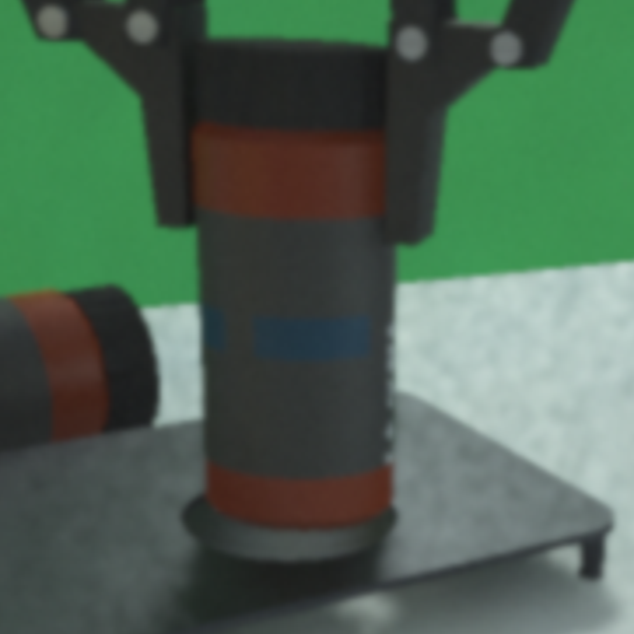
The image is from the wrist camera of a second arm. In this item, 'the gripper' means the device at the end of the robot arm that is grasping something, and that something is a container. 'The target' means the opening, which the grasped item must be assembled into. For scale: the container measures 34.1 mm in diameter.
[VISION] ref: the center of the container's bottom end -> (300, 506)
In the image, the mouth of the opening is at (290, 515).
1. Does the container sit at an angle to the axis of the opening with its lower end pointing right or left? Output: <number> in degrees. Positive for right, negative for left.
-1
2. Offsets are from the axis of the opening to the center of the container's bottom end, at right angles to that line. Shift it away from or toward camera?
Away
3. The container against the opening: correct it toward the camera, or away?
away
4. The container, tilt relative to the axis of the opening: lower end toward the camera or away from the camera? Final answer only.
toward
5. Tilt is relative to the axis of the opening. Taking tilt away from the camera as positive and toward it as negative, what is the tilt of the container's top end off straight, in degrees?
+5°
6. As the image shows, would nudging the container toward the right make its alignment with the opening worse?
Yes
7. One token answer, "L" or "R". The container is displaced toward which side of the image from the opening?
R
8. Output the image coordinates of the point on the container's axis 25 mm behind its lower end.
(298, 369)
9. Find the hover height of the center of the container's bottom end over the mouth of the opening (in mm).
4
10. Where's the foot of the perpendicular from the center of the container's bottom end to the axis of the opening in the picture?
(289, 496)
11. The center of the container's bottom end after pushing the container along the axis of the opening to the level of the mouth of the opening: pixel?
(301, 525)
